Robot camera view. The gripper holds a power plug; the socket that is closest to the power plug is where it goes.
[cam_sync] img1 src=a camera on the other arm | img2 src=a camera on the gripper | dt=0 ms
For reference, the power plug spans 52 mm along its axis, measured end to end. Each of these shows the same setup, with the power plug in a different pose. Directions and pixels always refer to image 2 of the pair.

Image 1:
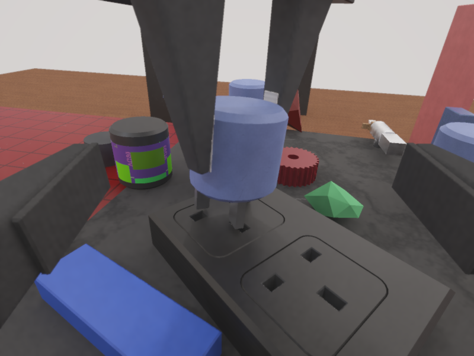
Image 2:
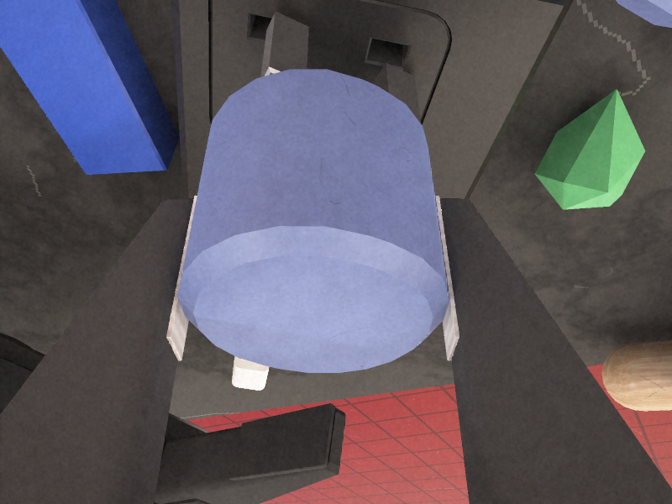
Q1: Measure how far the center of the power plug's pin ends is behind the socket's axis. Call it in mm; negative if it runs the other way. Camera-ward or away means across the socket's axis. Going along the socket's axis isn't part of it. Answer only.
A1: 0.2
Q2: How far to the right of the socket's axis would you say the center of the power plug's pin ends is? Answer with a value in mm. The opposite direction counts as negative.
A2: 0.0
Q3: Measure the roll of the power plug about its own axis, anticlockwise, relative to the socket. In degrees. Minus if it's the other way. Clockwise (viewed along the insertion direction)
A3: -18
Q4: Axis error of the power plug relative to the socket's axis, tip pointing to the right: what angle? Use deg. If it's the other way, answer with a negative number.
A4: -4

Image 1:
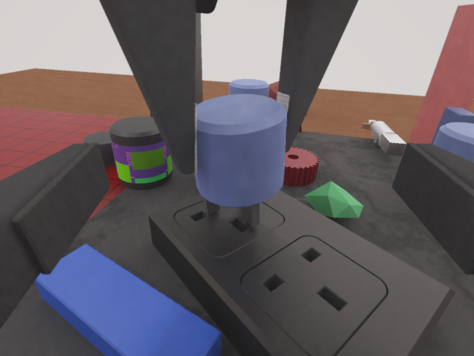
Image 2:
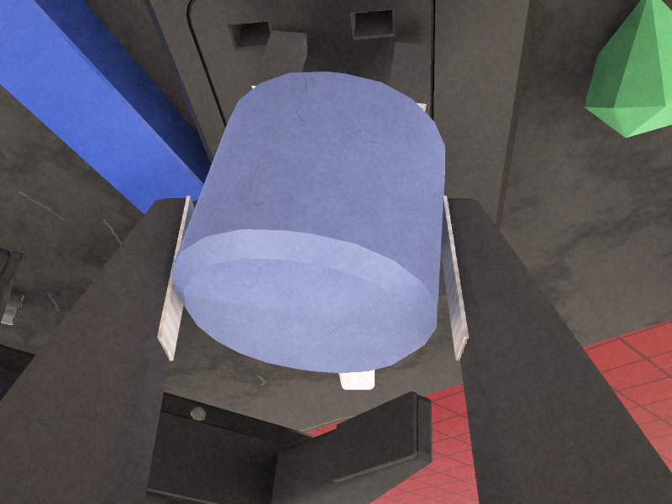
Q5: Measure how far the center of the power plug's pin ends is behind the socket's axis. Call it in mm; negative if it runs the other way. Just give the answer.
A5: 1.6
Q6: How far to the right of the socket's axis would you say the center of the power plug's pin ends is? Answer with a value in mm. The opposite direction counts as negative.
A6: 5.9
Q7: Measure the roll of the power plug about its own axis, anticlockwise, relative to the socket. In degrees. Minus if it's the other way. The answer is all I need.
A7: -8
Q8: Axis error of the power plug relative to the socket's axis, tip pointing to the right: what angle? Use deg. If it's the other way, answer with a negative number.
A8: 6

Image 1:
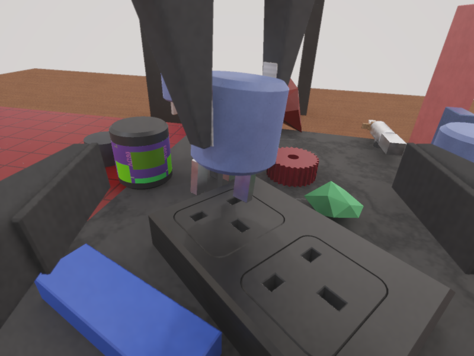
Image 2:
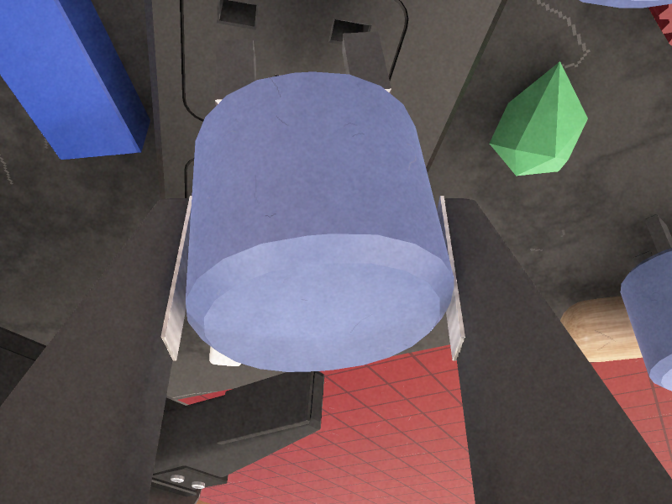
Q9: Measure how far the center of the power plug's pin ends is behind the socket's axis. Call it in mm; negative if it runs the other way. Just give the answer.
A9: -3.2
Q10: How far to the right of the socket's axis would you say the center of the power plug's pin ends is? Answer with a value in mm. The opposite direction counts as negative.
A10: 2.9
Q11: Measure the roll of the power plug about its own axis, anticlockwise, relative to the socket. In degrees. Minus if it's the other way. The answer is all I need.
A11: 11
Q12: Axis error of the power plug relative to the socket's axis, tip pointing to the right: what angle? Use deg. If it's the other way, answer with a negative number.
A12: -6

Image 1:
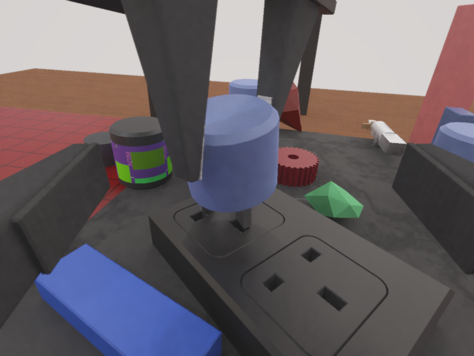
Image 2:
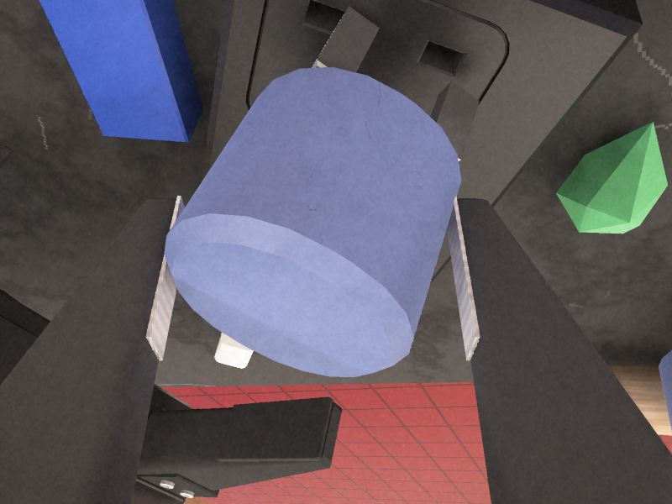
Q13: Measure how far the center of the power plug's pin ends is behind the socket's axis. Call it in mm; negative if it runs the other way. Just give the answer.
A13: 1.1
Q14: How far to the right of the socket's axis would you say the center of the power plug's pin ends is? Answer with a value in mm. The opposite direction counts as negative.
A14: 3.5
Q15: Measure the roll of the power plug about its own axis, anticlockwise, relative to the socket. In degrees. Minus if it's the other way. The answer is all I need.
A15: -12
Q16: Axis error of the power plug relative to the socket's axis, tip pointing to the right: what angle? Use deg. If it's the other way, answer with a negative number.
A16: 11
